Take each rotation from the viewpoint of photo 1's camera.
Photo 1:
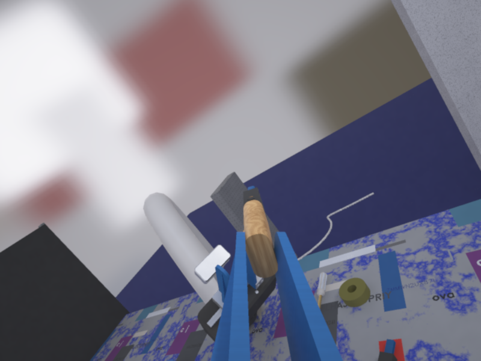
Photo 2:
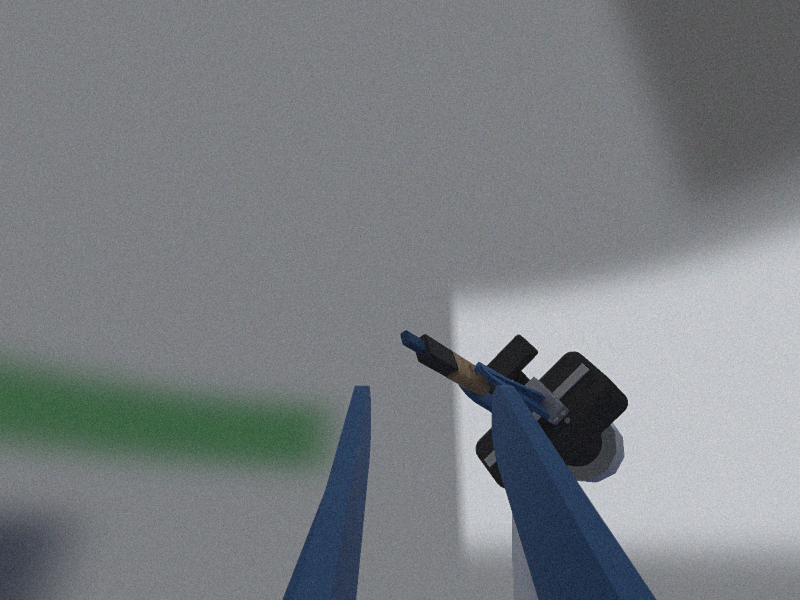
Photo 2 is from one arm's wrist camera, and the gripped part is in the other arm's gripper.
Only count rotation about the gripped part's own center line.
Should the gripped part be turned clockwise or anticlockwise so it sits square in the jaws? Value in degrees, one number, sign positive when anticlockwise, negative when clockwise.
-18
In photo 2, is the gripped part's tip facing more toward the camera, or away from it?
toward
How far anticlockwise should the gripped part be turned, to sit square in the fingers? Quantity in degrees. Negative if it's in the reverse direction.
-18
